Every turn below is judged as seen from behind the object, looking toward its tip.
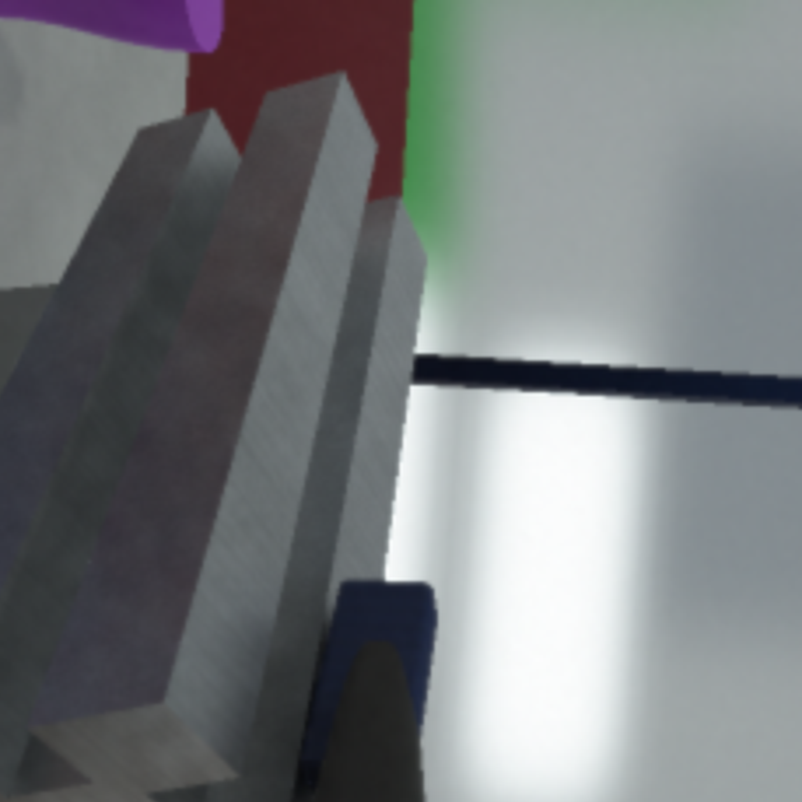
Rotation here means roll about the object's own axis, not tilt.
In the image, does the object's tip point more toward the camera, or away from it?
away

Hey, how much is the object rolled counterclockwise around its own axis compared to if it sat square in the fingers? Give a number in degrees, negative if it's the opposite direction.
+16
